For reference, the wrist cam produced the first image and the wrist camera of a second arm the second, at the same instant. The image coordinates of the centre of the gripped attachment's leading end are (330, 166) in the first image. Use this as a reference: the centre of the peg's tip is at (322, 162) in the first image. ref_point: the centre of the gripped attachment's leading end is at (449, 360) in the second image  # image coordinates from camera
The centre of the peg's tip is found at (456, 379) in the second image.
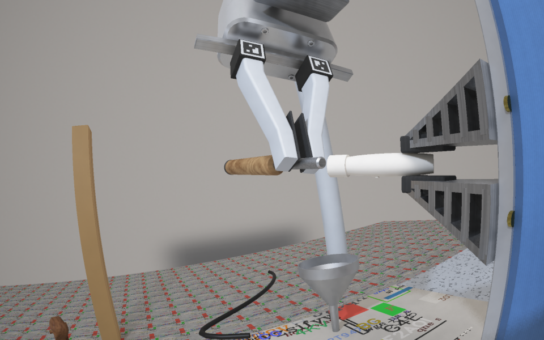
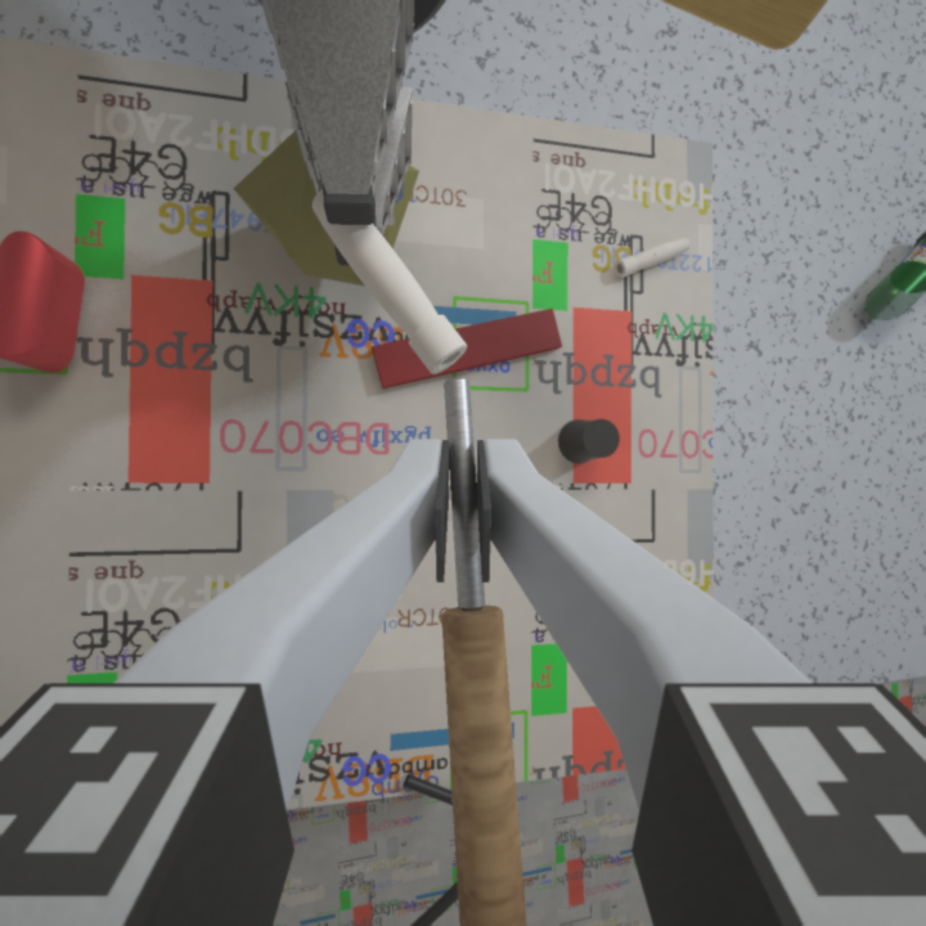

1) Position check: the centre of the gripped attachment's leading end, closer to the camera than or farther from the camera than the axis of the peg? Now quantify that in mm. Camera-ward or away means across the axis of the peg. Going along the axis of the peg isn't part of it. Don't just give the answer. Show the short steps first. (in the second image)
The second image: leading end at (449, 360), peg at (456, 379)
The first image: leading end at (330, 166), peg at (322, 162)
Let g be the gap along the axis, d the offset away from the second image's camera, and s the offset to the right in the second image
s ≈ -1.2 mm
In the second image it looks 4.3 mm out along the axis: 0.95 g - 0.3 d = 4.3
In the first image it looks 1.8 mm across the axis (down is positive): 0.99 d - 0.14 s = 1.8
Solving: g = 5.0 mm, d = 1.6 mm
Final answer: Farther, 1.6 mm
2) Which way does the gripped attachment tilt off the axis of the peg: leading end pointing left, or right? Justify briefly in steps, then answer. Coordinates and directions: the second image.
Leading end at (449, 360)
30 mm back along its center line: (370, 256)
If it were straight, that would be at (441, 236)
The difference has a component of 71.3 px left
At about 4.34 px/mm, that's 71.3 / 4.34 = 16.4 mm
Its back end leans asin(16.4 / 30) = 33° that way, so its leading end points right
Final answer: Right
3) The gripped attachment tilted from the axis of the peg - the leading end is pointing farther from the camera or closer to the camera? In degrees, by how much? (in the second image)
Farther, 4°
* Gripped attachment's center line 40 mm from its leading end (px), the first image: (417, 164)
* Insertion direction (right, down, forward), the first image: [-0.43, 0.02, 0.90]
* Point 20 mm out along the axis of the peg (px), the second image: (450, 293)
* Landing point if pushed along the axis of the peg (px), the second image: (451, 382)
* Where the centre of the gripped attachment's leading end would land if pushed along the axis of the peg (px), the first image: (324, 166)
